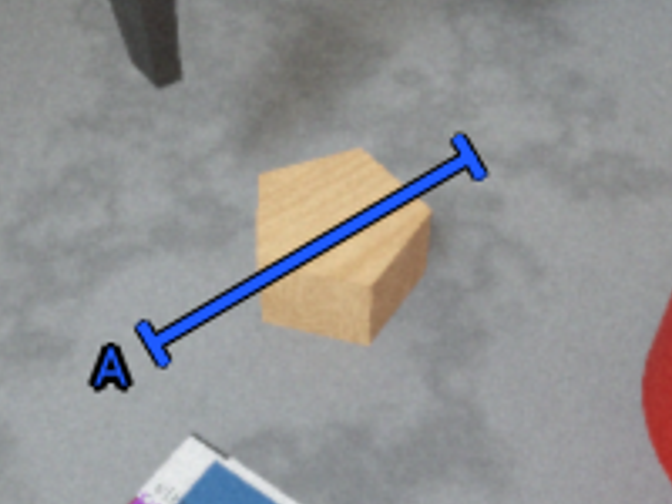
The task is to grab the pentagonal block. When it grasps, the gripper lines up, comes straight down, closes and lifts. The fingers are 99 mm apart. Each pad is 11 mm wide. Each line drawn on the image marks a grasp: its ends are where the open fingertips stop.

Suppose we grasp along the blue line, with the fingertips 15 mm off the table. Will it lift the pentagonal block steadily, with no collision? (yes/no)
yes
